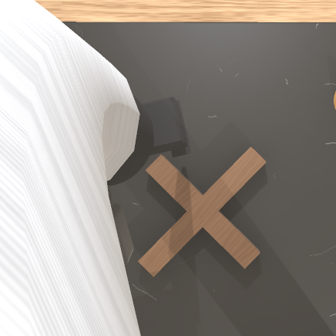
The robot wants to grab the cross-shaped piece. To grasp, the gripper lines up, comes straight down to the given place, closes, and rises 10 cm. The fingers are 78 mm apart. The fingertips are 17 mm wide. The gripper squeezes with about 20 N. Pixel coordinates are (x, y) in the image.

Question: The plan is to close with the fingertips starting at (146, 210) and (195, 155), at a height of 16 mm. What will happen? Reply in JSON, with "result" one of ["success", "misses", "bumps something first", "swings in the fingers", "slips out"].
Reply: {"result": "success"}
